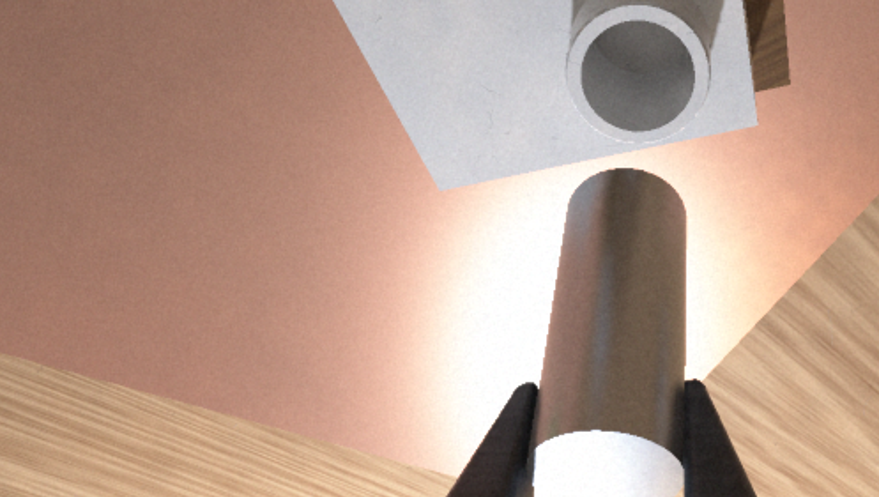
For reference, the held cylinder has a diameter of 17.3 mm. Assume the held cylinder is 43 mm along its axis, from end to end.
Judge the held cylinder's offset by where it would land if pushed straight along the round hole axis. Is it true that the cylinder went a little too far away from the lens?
No
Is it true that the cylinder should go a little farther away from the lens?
Yes
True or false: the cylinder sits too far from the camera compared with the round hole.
False
